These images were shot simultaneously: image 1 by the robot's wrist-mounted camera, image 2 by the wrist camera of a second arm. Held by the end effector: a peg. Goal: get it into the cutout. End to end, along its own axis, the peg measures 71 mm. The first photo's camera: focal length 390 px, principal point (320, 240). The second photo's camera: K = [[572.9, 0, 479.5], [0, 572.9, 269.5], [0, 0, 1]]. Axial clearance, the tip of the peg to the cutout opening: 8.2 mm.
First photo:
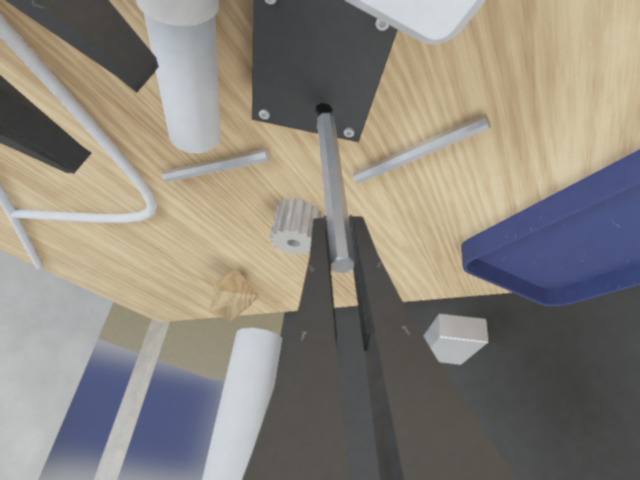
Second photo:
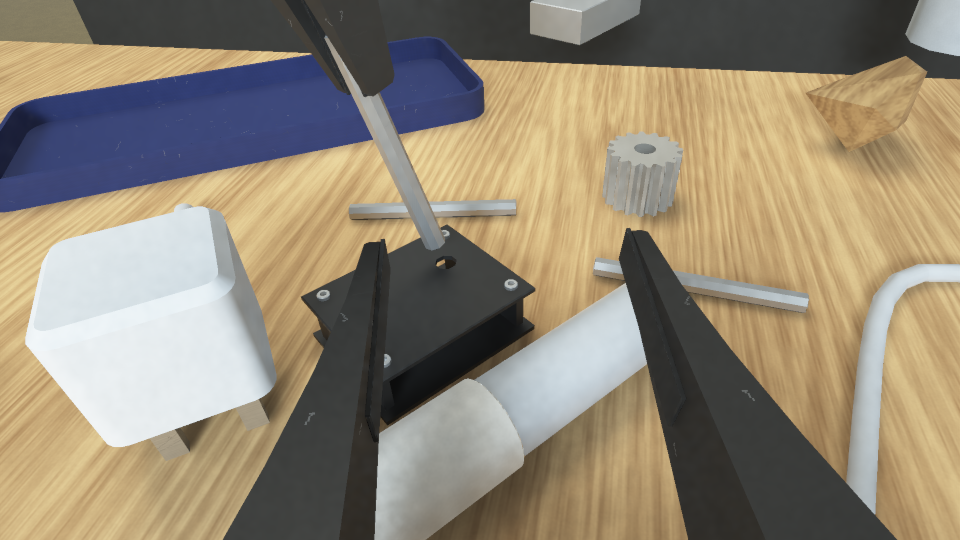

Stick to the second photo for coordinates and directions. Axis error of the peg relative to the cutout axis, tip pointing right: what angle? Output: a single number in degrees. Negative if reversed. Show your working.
Tip at (435, 243)
30 mm back along its center line: (400, 167)
If it were straight, that would be at (426, 161)
The difference has a component of 26.5 px left
At about 3.46 px/mm, that's 26.5 / 3.46 = 7.7 mm
Its back end leans asin(7.7 / 30) = 15° that way, so its tip points right
=> 15

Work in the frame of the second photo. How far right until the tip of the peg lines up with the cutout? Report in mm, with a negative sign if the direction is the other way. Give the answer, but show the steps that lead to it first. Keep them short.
Tip at (435, 243), cutout at (445, 262)
Gap along the axis ≈ 8.2 mm
Pushed straight in, it lands at (438, 263)
Its miss has a component of 8.0 px left
Scale that way ≈ 3.01 px/mm
Offset = 8.0 / 3.01 = 2.7 mm
=> 2.7
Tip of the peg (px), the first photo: (325, 120)
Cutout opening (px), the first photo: (323, 110)
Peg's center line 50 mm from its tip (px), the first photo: (336, 211)
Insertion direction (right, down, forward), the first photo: [0.12, -0.85, 0.51]
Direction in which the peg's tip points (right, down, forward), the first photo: [-0.05, -0.74, 0.67]
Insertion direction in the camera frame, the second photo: [0.04, 0.76, 0.64]
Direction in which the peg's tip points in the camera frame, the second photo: [0.30, 0.71, 0.64]
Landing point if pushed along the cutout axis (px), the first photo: (328, 106)

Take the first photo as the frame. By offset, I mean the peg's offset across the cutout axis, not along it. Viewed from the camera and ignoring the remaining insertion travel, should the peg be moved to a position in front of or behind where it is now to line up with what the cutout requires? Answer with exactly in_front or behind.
behind

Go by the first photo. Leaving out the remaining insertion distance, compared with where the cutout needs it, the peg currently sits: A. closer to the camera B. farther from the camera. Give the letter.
A
